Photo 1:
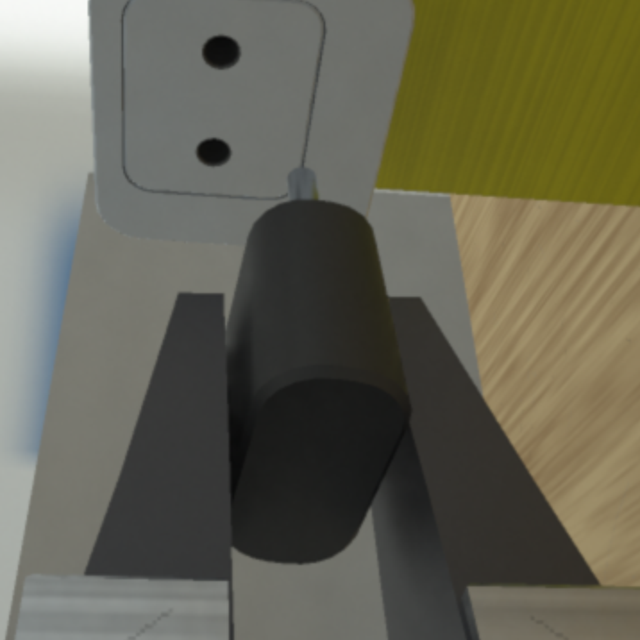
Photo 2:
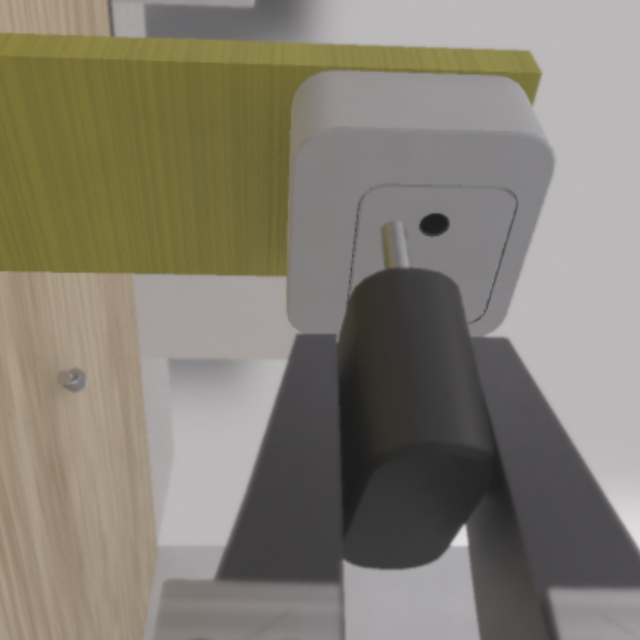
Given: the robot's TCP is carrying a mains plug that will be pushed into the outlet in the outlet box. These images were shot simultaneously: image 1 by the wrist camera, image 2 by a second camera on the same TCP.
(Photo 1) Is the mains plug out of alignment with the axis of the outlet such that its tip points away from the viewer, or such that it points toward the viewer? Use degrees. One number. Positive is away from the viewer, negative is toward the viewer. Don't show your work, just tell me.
3.4
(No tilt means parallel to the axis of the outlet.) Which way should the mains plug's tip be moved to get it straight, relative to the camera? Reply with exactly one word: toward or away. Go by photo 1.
toward
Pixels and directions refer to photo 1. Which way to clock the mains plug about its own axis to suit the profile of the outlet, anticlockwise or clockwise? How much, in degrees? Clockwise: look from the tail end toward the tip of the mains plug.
5.4° anticlockwise
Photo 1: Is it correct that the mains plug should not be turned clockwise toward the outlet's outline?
Yes
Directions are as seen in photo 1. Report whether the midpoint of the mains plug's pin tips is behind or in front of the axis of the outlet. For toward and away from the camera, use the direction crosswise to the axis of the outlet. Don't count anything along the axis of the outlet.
behind
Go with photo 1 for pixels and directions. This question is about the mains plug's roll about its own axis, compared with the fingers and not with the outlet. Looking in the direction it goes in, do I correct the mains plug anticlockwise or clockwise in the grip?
anticlockwise
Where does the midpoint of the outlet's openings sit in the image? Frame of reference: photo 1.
(217, 104)
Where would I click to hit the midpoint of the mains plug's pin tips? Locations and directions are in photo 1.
(287, 226)
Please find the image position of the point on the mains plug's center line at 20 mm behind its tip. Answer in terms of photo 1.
(295, 317)
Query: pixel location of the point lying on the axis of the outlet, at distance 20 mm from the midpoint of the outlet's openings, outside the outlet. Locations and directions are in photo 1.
(213, 182)
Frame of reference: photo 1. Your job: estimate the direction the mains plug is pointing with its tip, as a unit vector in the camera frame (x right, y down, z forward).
[0.05, -0.59, 0.80]
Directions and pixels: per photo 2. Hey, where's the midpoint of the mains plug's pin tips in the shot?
(380, 267)
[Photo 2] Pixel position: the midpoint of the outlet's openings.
(426, 261)
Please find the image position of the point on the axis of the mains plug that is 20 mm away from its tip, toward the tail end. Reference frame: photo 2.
(391, 359)
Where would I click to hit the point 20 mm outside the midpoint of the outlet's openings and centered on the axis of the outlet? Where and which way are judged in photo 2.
(442, 334)
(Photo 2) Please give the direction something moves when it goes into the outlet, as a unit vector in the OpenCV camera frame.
[-0.02, -0.67, 0.75]
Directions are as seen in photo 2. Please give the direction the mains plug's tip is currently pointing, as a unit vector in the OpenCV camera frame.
[-0.01, -0.71, 0.70]
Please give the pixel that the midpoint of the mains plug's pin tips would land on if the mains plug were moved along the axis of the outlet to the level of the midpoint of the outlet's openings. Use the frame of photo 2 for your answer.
(373, 214)
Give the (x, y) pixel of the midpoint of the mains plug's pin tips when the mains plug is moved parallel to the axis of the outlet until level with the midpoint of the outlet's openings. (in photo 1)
(284, 168)
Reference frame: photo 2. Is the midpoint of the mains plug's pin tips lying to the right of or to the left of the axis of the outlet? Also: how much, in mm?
8.7 mm left
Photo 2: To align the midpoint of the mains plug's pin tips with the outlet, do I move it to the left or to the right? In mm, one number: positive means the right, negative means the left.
8.7
